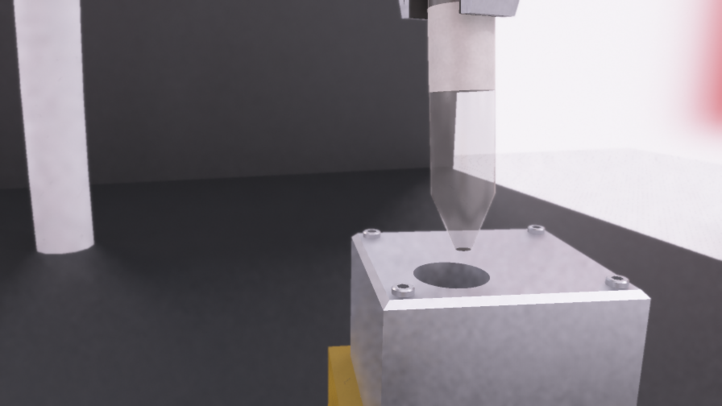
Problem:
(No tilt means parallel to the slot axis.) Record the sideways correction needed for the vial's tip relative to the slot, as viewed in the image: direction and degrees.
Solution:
Left, 3.5°

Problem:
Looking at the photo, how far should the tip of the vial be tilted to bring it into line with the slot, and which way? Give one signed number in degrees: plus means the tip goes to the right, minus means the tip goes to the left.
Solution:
-3.5°

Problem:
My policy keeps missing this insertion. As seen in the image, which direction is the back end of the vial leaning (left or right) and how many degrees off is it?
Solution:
Left, 3.5 degrees

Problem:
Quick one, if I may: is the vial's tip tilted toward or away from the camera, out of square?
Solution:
Toward

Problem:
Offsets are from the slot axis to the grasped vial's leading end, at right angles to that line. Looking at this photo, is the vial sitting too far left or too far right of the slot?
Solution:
It's sitting too far right.

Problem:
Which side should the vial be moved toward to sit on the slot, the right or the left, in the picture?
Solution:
left

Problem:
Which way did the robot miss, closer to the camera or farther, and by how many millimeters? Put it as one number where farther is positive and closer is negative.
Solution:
+6 mm
